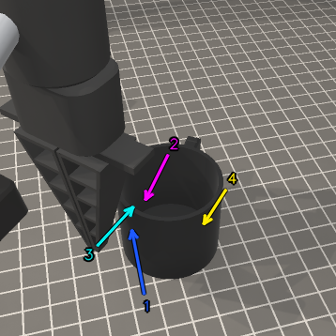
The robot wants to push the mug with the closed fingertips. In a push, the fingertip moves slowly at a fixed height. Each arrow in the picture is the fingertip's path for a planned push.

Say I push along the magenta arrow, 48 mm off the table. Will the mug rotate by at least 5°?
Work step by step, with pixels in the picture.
The push goes from [167, 155] to [145, 199].
In the picture, it goes mostly down.
The center of mass is at [172, 211]. Projected to the push's height, it's at [171, 197].
The push's line passes left of the center of mass.
Pushing down, left of the center of mass, turns it counterclockwise.
Answer: Yes
